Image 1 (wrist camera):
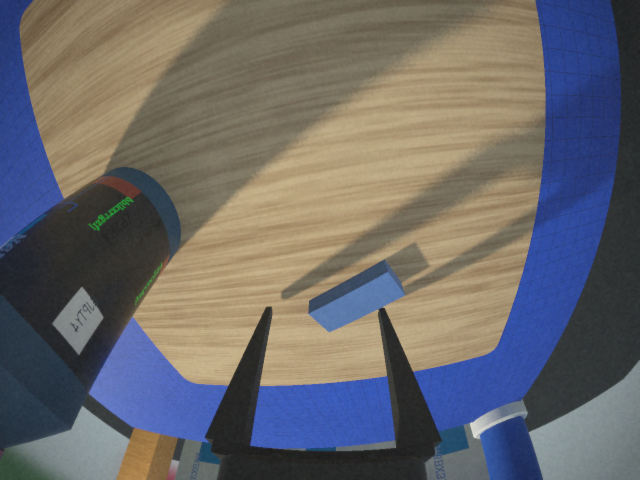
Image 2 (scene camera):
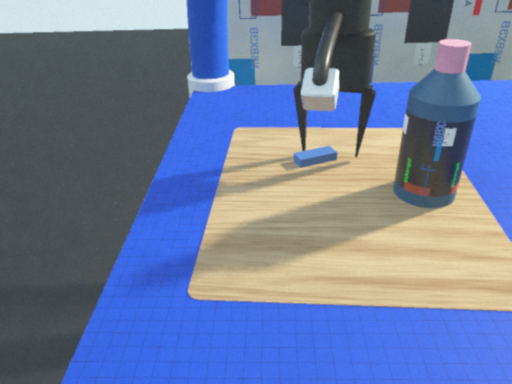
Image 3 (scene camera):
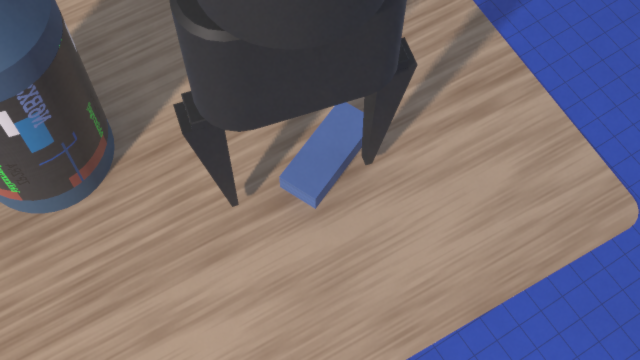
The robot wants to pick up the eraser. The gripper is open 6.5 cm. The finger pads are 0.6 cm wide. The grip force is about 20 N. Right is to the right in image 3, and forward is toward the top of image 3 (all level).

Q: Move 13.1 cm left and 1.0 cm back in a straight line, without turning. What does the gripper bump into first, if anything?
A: The eraser
